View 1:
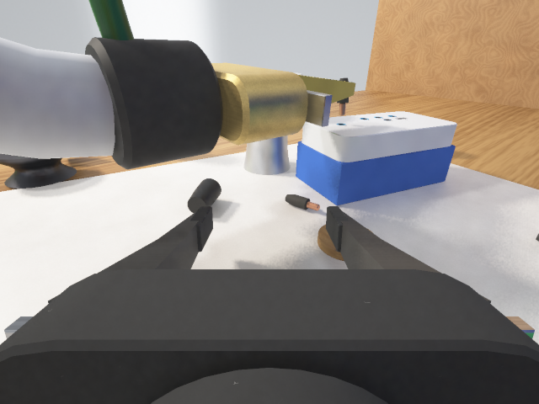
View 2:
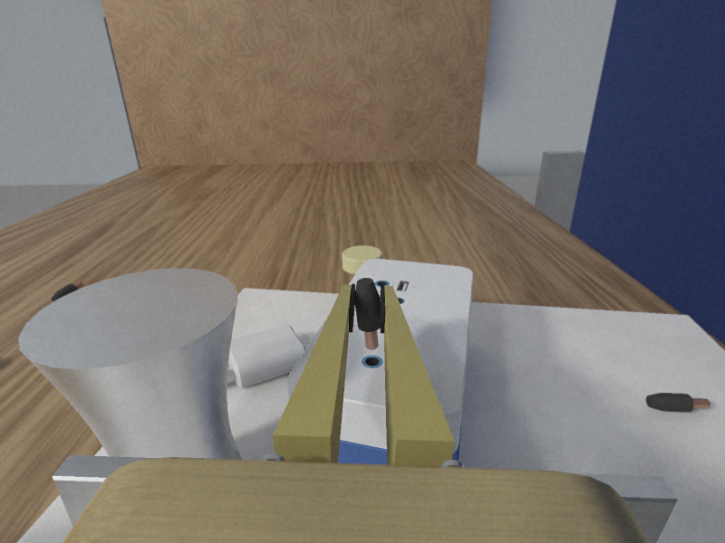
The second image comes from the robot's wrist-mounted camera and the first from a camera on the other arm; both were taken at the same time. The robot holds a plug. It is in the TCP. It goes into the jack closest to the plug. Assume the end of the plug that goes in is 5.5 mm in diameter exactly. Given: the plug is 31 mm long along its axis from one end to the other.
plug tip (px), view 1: [342, 115]

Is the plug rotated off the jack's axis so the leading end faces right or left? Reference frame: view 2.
right

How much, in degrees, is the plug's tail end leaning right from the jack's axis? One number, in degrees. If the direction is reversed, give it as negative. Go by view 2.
-5.1
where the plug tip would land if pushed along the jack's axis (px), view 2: [372, 362]
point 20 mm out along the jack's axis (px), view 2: [372, 322]
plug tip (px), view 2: [372, 347]
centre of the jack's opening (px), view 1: [341, 124]
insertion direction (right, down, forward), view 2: [0.01, 0.91, 0.42]
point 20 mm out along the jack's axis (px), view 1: [344, 101]
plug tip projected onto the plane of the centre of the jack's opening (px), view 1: [340, 124]
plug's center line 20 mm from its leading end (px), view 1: [343, 92]
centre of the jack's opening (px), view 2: [372, 361]
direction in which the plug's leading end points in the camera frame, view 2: [0.10, 0.90, 0.42]
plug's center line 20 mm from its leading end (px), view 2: [367, 306]

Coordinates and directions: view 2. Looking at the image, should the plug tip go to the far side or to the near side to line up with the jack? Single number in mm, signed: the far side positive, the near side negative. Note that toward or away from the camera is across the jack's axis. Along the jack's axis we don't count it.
0.9

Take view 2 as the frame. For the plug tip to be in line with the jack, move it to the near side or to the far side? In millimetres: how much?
0.9 mm to the far side
